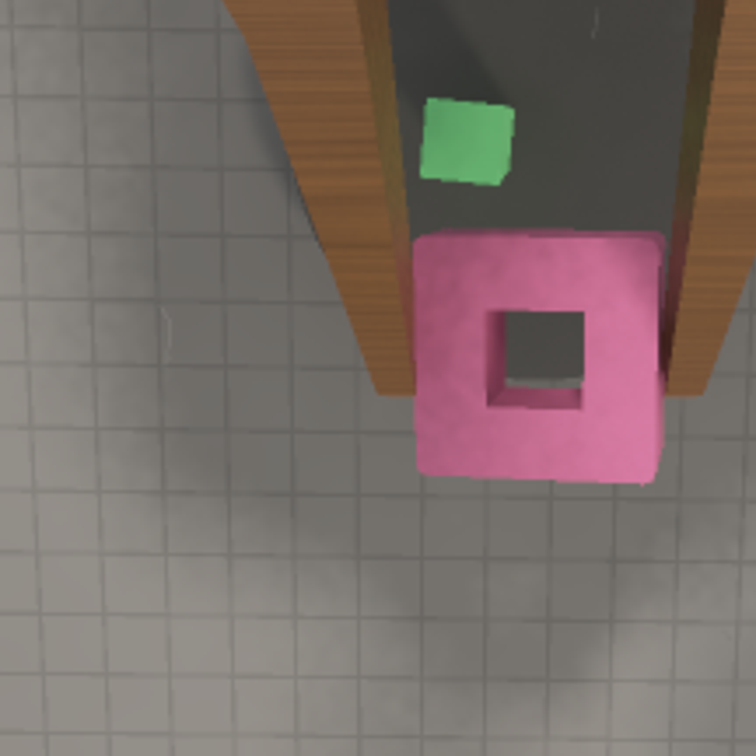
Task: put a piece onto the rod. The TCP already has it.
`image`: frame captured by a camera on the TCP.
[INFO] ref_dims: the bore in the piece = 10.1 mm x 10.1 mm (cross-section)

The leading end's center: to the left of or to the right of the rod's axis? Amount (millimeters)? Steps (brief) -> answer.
Leading end at [550, 343], rod at [462, 141]
Gap along the axis ≈ 20.1 mm
Pushed straight on, it lands at [549, 316]
Its miss has a component of 86.0 px right
Scale that way ≈ 8.13 px/mm
Offset = 86.0 / 8.13 = 10.6 mm
Answer: 10.6 mm right

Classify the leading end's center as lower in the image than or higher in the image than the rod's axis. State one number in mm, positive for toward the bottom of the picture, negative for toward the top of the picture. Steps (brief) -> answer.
Leading end at [550, 343], rod at [462, 141]
Gap along the axis ≈ 20.1 mm
Pushed straight on, it lands at [549, 316]
Its miss has a component of 174.9 px toward the bottom of the picture
Scale that way ≈ 8.13 px/mm
Offset = 174.9 / 8.13 = 21.5 mm
Answer: 21.5

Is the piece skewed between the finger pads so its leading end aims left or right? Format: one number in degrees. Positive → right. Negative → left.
9

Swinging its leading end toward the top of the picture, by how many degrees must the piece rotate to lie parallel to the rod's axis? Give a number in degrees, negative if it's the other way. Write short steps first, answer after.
Leading end at [550, 343]
10 mm back along its center line: [536, 358]
If it were straight, that would be at [551, 359]
The difference has a component of 1.1 px toward the top of the picture
At about 9.66 px/mm, that's 1.1 / 9.66 = 0.1 mm
Its rear end leans asin(0.1 / 10) = 1° that way, so its leading end points toward the bottom of the picture
Answer: 1

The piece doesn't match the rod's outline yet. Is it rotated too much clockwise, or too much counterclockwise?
It's rotated too much counterclockwise.

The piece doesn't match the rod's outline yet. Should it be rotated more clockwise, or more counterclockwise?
It should be rotated more clockwise.

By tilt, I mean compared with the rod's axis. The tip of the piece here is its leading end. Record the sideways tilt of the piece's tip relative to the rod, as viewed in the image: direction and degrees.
Right, 9°
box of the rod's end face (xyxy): [419, 97, 505, 185]
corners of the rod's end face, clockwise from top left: [426, 97], [505, 106], [498, 185], [419, 177]
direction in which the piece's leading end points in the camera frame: [0.14, -0.15, 0.98]
